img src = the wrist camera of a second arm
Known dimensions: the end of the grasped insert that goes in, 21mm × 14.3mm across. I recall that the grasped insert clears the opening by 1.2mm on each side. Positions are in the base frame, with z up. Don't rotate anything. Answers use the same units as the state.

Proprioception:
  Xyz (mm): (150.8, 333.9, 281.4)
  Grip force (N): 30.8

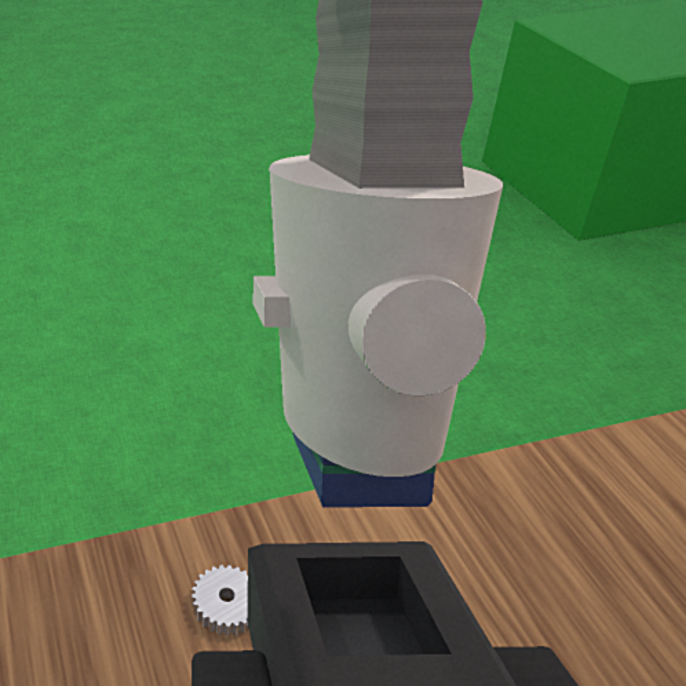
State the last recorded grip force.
30.8 N

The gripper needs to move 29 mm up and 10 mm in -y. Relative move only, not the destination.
(0.0, -10.0, 29.0)
